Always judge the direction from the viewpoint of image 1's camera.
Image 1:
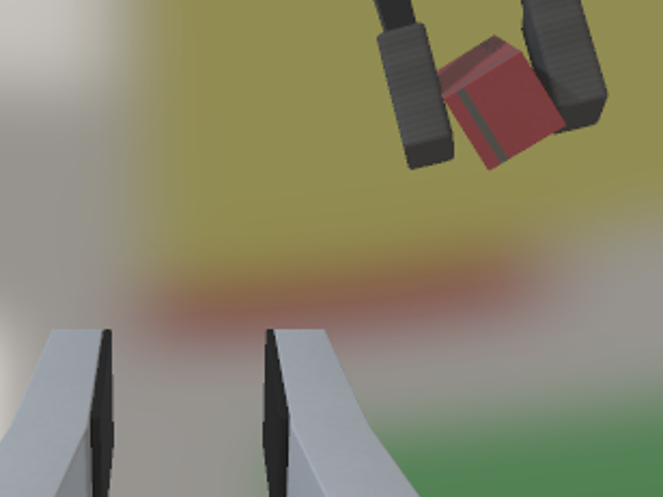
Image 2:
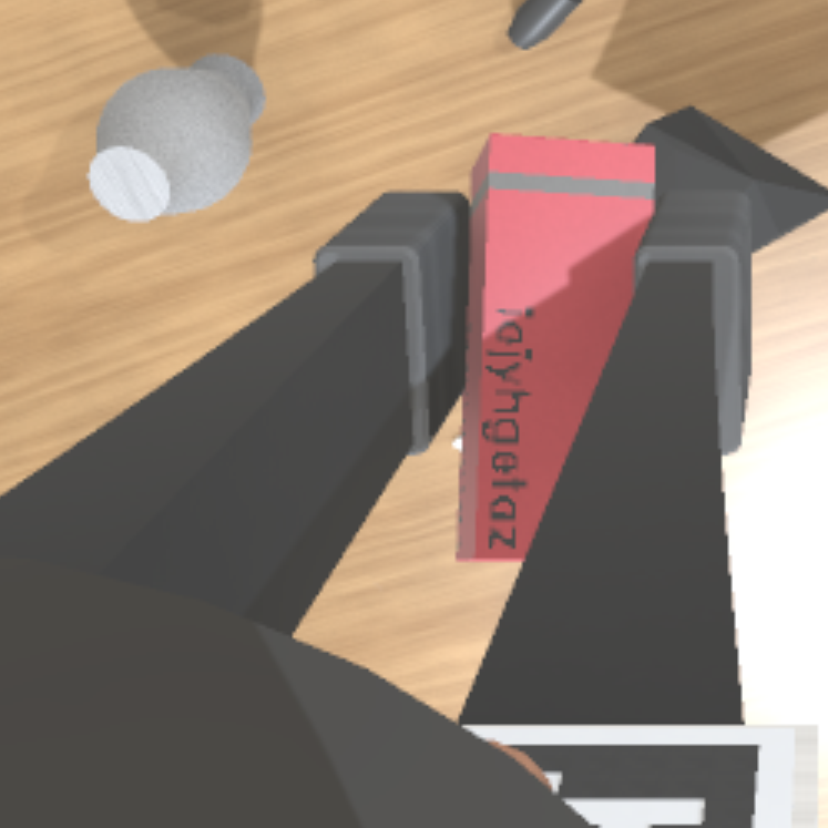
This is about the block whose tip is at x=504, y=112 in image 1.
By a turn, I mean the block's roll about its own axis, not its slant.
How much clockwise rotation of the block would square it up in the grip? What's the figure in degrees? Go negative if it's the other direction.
18
